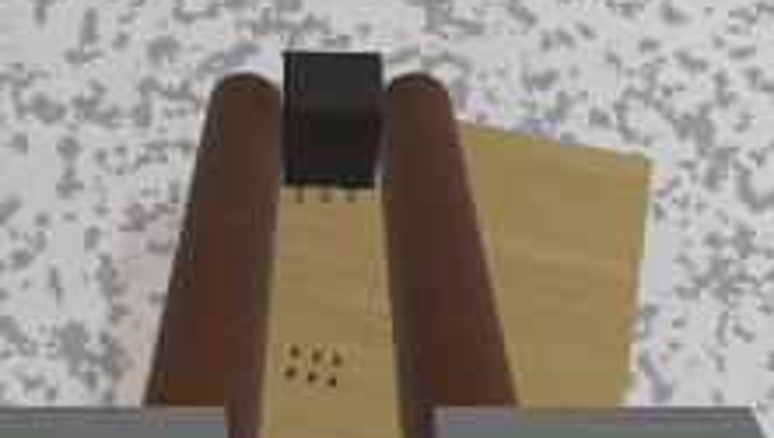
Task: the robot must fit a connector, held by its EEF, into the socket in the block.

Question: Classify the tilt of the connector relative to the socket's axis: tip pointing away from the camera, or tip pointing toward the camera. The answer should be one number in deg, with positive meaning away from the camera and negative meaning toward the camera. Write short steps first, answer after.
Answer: Tip at [325, 186]
20 mm back along its center line: [332, 93]
If it were straight, that would be at [328, 103]
The difference has a component of 10.0 px away from the camera
At about 10.51 px/mm, that's 10.0 / 10.51 = 1.0 mm
Its top leans asin(1.0 / 20) = 3° that way, so its tip points toward the camera
Final answer: -3
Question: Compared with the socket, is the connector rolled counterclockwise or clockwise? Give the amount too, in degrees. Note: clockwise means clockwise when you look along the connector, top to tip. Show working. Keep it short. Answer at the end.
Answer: Across its tip, its midline runs from [295, 186] to [354, 187]
Matched to the socket, that would run from [296, 180] to [354, 192]
So it's rolled about 12° counterclockwise
Final answer: Counterclockwise, 12 degrees
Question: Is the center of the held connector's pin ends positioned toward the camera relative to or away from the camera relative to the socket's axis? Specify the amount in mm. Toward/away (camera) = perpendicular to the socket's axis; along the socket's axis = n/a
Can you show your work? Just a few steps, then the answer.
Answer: Tip at [325, 186], socket at [312, 366]
Gap along the axis ≈ 43.1 mm
Pushed straight in, it lands at [320, 316]
Its miss has a component of 50.6 px away from the camera
Scale that way ≈ 8.28 px/mm
Offset = 50.6 / 8.28 = 6.1 mm
Final answer: Away, 6.1 mm
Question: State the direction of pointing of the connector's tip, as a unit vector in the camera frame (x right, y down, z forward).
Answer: [-0.03, 0.54, 0.84]
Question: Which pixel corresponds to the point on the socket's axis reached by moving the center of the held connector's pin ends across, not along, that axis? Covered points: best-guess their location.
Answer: [315, 246]
